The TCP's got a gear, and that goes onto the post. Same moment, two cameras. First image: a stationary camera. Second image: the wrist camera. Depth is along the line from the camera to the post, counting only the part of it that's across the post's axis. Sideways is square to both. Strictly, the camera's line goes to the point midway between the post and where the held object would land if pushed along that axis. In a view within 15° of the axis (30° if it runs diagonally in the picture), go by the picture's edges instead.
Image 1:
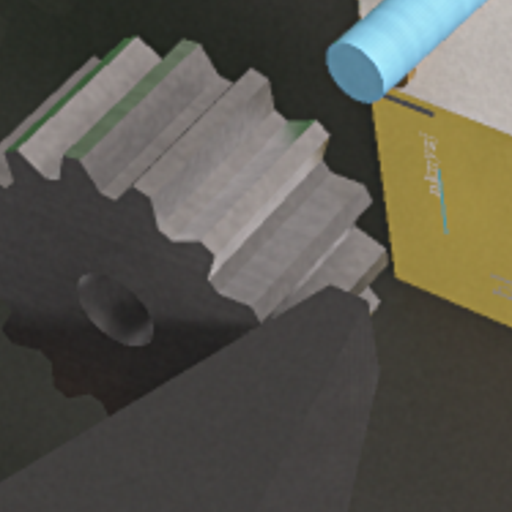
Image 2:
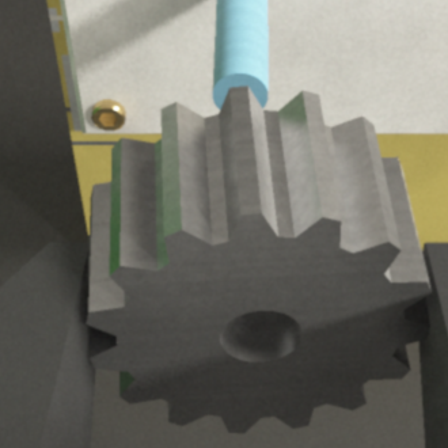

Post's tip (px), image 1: (355, 72)
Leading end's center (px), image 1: (227, 193)
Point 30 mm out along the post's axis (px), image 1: (169, 240)
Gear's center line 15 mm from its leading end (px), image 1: (138, 286)
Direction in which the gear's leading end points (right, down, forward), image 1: [0.50, -0.65, 0.58]
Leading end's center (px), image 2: (249, 212)
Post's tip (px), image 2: (240, 95)
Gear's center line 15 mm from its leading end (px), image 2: (258, 310)
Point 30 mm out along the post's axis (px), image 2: (237, 265)
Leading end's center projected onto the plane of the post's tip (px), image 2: (250, 91)
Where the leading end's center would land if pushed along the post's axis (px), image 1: (364, 70)
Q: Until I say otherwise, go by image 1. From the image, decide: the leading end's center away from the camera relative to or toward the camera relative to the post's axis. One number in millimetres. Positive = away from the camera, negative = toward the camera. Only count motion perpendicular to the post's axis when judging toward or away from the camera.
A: -1
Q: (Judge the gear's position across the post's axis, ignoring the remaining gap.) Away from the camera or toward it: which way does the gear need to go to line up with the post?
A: away
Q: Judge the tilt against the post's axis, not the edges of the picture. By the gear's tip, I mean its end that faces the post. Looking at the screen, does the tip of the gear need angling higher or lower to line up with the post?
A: Lower
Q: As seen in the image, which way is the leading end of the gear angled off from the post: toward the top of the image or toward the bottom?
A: top
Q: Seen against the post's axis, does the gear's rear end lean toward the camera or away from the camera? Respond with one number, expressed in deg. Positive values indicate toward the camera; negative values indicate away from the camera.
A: 3
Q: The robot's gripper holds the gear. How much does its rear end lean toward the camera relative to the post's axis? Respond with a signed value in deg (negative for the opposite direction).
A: 3
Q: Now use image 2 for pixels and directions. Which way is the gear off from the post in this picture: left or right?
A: right
